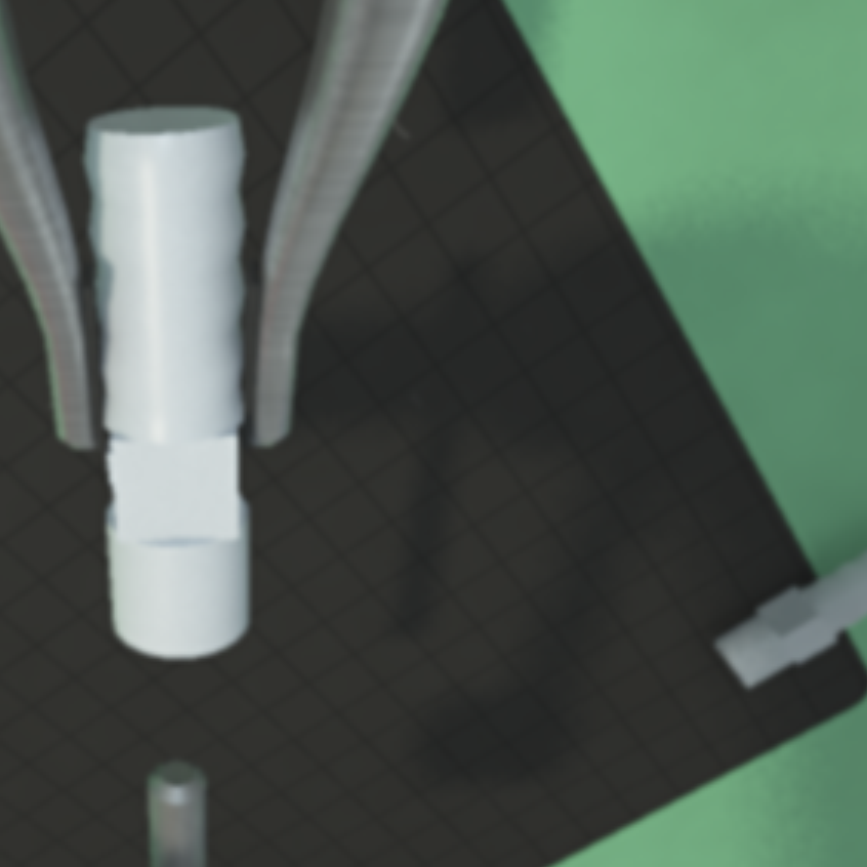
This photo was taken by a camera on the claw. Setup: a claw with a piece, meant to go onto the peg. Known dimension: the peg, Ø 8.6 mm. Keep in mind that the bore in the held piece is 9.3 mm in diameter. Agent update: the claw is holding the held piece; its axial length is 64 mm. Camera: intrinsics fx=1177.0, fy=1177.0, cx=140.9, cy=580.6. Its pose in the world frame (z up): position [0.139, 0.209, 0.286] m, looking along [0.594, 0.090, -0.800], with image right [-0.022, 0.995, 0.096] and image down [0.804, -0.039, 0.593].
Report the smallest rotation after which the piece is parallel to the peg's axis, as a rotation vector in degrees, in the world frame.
[0, 7, 0]

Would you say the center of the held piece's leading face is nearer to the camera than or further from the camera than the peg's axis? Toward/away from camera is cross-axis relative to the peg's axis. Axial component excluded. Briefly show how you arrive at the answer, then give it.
Leading end at x=181, y=620, peg at x=177, y=773
Gap along the axis ≈ 28.7 mm
Pushed straight on, it lands at x=183, y=766
Its miss has a component of 7.8 px further from the camera
Scale that way ≈ 4.97 px/mm
Offset = 7.8 / 4.97 = 1.6 mm
=> further

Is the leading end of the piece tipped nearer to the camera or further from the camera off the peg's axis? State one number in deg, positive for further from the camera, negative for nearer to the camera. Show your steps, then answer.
If it were straight, the piece would be seen about 50° from end-on
It's seen about 57° from end-on
Its tail end leans 57 - 50 = 7° further from the camera, so its leading end points nearer to the camera
=> -7

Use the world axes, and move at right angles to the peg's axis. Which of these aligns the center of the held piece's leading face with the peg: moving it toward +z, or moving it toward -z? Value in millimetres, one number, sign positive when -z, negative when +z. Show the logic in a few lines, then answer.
Move to the right ≈ -0.9 mm, along [-0.05, 0.99, 0.11]
Move further from the camera ≈ -1.6 mm, along [-0.03, 0.11, -0.99]
z: -0.9 × 0.11 + -1.6 × -0.99 = 1.5 mm
=> -1.5

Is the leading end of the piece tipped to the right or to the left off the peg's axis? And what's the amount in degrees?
right, 1 degree

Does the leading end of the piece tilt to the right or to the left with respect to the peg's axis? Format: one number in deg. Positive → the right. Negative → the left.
1

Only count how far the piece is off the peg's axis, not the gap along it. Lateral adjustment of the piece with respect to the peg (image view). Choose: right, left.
Left

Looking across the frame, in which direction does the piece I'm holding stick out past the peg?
To the right.

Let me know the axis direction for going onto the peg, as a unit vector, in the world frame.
[1.00, 0.06, -0.03]

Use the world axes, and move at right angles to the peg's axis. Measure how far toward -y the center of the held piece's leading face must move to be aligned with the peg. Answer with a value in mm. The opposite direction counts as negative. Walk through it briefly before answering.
Move to the right ≈ -0.9 mm, along [-0.05, 0.99, 0.11]
Move further from the camera ≈ -1.6 mm, along [-0.03, 0.11, -0.99]
y: -0.9 × 0.99 + -1.6 × 0.11 = -1.1 mm
=> 1.1

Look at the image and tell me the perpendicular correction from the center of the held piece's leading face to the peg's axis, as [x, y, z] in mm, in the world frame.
[0.1, -1.1, 1.5]

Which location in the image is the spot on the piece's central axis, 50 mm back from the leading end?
x=167, y=250

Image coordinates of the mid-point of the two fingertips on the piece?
x=173, y=437

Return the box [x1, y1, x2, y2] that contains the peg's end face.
[160, 761, 193, 786]

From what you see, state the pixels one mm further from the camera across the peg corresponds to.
5.0

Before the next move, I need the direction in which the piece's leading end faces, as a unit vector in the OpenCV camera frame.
[0.05, 0.86, 0.51]

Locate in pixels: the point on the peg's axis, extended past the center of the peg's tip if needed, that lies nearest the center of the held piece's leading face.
x=174, y=627
